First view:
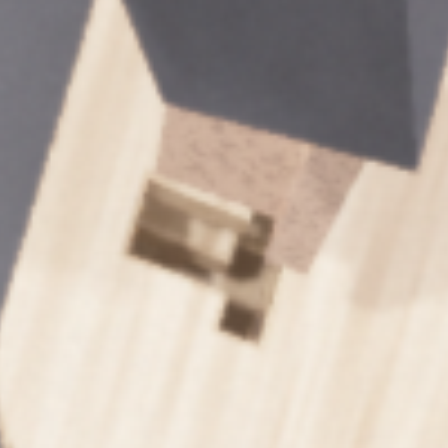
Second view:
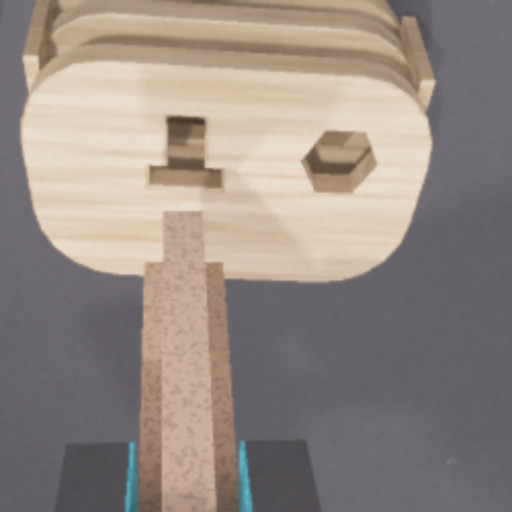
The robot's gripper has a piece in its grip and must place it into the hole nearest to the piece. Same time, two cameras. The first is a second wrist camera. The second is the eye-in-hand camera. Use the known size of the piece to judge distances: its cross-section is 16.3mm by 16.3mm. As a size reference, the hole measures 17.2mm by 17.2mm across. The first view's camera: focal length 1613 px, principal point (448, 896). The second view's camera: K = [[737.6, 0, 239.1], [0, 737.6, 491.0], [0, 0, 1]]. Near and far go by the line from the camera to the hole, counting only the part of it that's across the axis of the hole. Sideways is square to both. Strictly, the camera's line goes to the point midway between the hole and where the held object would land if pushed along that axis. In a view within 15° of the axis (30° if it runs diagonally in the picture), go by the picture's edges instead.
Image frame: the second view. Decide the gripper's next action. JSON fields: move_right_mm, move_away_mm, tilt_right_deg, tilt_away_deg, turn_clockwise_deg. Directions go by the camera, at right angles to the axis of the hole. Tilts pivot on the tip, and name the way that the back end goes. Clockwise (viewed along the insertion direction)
{"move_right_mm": 0.2, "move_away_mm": -0.4, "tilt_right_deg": -1, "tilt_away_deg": 2, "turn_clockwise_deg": 2}
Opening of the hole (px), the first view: (210, 244)
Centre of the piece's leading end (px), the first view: (247, 164)
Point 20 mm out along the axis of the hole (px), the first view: (231, 192)
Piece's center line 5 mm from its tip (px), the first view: (253, 146)
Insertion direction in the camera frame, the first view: [-0.25, -0.12, 0.96]
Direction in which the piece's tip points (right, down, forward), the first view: [-0.23, -0.09, 0.97]
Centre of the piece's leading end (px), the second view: (183, 246)
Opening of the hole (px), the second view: (186, 155)
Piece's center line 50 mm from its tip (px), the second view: (187, 440)
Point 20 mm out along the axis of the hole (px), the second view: (185, 212)
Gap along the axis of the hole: 30 mm
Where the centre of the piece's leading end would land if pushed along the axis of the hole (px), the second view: (184, 156)
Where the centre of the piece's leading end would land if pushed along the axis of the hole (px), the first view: (213, 247)
